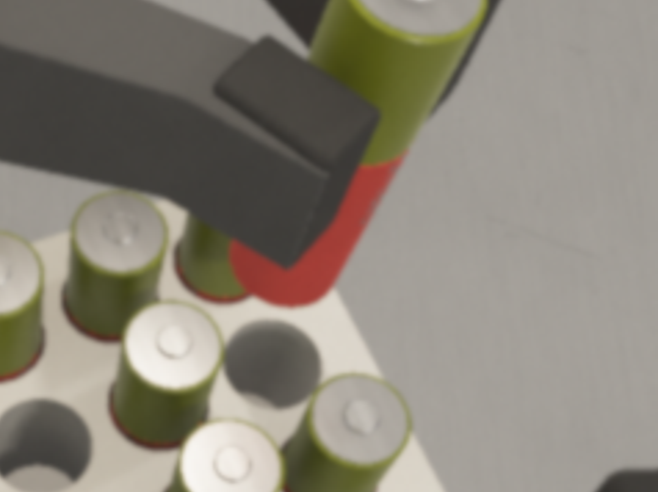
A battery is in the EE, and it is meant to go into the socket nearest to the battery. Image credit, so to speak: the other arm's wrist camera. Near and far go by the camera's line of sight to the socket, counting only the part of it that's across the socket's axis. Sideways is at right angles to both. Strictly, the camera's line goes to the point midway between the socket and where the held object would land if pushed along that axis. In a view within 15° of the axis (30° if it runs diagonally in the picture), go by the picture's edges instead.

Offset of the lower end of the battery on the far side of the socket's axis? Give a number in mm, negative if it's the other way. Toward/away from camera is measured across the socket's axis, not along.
-5.1

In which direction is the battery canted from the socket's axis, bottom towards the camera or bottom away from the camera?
towards

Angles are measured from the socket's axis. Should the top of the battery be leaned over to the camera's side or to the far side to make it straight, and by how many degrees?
To the camera's side, 5 degrees.

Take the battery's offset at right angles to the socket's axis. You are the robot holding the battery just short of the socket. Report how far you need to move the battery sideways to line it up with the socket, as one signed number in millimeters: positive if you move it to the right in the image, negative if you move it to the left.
+3.8 mm

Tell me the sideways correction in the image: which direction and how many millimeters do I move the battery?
Right, 3.8 mm

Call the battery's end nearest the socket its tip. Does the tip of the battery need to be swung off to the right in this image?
Yes.

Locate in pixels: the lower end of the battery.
(282, 263)

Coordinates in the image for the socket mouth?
(272, 363)

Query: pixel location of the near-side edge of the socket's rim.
(255, 406)

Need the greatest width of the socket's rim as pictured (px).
102 px

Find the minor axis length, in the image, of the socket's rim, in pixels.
89 px

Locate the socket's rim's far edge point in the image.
(288, 322)

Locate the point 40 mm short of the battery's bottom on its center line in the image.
(382, 54)

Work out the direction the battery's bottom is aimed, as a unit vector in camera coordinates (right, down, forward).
[-0.12, 0.47, 0.88]

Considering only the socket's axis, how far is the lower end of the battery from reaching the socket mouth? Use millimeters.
37.3 mm

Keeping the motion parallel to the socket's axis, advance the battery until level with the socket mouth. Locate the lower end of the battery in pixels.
(238, 382)

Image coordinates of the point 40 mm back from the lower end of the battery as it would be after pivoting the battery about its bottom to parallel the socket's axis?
(354, 70)
